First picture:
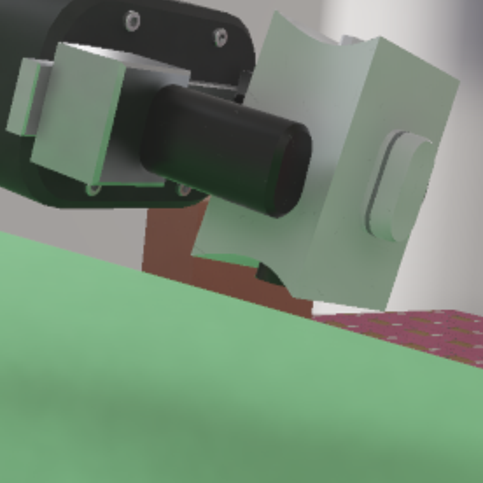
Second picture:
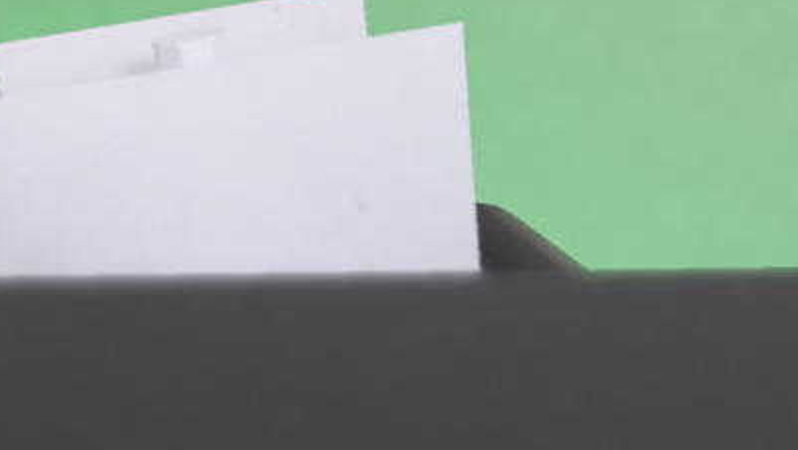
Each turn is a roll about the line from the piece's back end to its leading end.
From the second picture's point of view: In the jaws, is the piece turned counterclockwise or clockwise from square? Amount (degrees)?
counterclockwise, 9.0°

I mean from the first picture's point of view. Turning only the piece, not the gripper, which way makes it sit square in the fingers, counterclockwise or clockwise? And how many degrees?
counterclockwise, 9.0°

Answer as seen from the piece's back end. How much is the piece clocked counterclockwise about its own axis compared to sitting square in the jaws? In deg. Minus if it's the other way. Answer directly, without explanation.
9.0

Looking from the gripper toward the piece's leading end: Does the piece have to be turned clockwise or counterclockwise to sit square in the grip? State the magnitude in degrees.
clockwise, 9.0°
